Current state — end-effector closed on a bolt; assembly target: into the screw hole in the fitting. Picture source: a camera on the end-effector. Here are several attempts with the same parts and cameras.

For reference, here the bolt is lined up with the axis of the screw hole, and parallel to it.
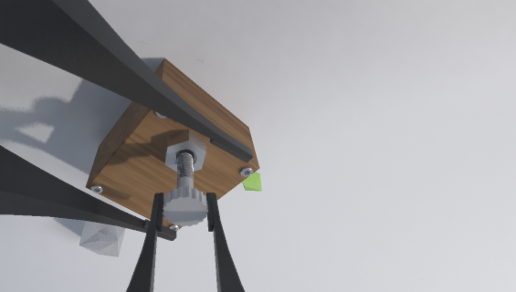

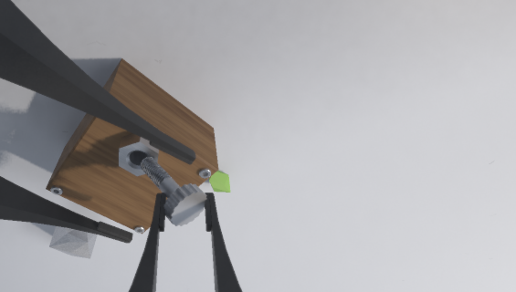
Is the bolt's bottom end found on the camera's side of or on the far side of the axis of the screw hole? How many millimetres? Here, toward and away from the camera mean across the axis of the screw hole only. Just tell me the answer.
Camera's side, 1.2 mm
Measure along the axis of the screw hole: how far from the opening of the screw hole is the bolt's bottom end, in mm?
2.7 mm

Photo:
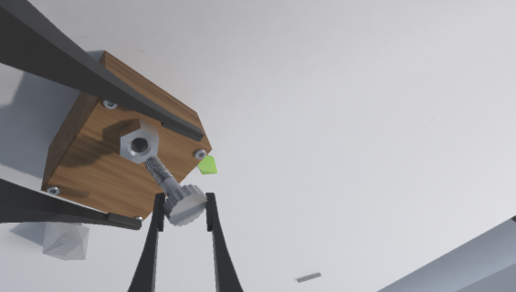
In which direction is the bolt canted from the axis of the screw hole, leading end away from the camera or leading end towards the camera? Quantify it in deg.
Towards, 2 deg
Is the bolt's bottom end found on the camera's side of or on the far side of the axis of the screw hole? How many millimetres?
Far side, 2.3 mm
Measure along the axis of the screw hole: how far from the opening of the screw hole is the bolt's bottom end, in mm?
10.4 mm

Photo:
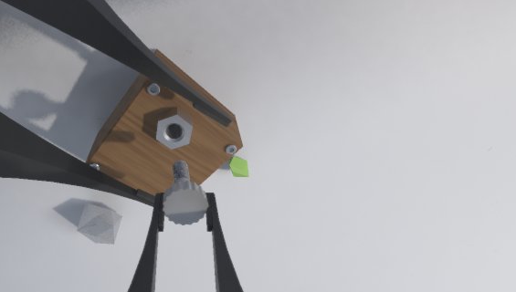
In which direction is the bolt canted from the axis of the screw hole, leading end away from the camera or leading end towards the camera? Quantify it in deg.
Away, 8 deg
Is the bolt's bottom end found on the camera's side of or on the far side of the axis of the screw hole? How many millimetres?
Far side, 6.1 mm
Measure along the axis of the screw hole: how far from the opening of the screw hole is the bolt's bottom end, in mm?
23.5 mm

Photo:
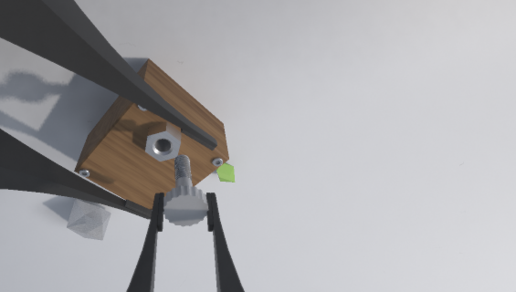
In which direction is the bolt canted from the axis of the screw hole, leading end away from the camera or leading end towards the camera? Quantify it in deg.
Away, 3 deg
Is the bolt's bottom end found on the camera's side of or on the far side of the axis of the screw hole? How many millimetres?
Camera's side, 8.8 mm
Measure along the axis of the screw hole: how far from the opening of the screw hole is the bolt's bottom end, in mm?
22.5 mm
